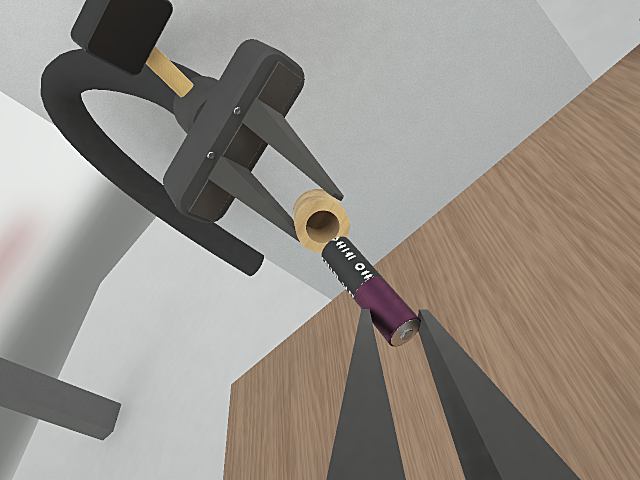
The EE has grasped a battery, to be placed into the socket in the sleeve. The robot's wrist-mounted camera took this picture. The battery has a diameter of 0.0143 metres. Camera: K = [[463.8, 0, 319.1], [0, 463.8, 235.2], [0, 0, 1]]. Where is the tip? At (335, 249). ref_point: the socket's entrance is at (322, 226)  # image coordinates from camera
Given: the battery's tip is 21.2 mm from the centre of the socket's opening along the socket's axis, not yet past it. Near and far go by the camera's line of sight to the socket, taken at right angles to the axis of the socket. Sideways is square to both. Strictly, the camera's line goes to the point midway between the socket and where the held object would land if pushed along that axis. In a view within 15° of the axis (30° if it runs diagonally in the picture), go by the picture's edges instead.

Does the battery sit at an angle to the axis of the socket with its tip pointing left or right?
Left
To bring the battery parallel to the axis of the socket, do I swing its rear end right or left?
Left
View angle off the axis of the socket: 17°
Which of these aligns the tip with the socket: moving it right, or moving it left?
Left
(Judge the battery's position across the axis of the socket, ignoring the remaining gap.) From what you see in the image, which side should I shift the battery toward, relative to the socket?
The left
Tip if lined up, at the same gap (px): (328, 240)
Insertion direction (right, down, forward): [-0.11, -0.29, 0.95]
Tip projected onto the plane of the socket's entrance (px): (329, 235)
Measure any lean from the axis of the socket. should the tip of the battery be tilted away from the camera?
yes
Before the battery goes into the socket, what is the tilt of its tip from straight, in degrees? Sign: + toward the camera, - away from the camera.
+30°
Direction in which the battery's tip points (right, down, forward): [-0.48, -0.58, 0.66]
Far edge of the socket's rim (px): (329, 241)
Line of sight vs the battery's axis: 51°
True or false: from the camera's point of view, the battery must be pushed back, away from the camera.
False
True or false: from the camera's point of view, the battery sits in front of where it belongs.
False
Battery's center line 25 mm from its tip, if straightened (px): (344, 270)
